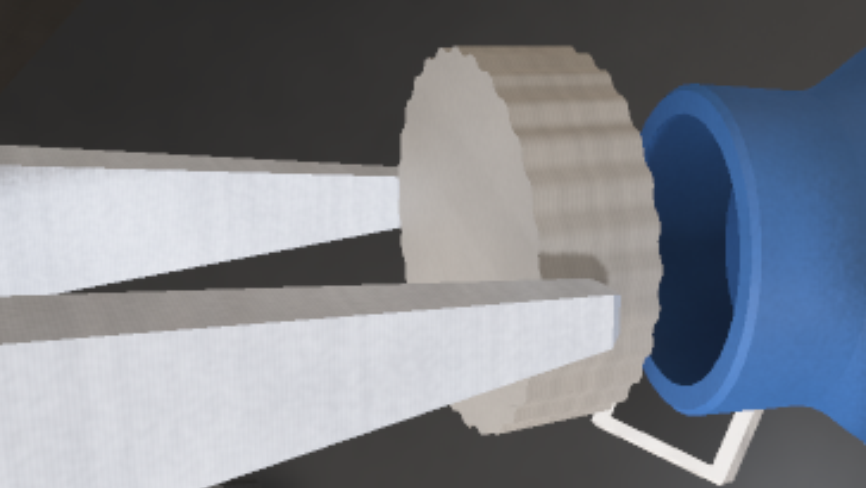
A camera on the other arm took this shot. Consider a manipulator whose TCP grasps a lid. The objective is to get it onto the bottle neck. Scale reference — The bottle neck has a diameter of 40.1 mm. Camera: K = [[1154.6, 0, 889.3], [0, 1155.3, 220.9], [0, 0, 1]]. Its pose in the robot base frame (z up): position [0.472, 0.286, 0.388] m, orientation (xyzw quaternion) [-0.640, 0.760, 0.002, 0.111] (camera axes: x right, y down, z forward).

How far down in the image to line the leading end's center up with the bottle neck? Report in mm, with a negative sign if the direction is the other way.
2.5
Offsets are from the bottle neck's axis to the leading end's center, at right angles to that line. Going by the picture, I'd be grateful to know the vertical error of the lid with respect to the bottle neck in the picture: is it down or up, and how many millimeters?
Up, 2.5 mm
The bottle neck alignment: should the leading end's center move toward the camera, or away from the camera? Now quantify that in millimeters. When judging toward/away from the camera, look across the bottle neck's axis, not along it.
toward, 13.8 mm
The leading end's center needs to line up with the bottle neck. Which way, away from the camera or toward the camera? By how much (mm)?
toward, 13.8 mm
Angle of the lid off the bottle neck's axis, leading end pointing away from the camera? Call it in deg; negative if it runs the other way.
6
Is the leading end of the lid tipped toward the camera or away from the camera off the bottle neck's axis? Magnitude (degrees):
away, 6 degrees
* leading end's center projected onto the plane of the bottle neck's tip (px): (635, 230)
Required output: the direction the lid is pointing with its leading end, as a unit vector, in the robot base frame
[0.08, -0.67, -0.74]
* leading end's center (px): (572, 230)
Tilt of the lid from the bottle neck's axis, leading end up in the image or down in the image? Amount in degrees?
up, 6 degrees
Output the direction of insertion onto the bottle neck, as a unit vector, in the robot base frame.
[-0.04, -0.73, -0.69]
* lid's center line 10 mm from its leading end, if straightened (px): (491, 230)
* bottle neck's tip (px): (678, 249)
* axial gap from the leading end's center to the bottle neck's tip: 8.5 mm
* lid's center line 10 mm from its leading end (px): (494, 238)
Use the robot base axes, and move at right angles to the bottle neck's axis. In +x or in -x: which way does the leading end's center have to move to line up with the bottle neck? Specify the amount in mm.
-x, 5.3 mm
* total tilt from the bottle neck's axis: 8 degrees
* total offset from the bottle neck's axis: 14.0 mm
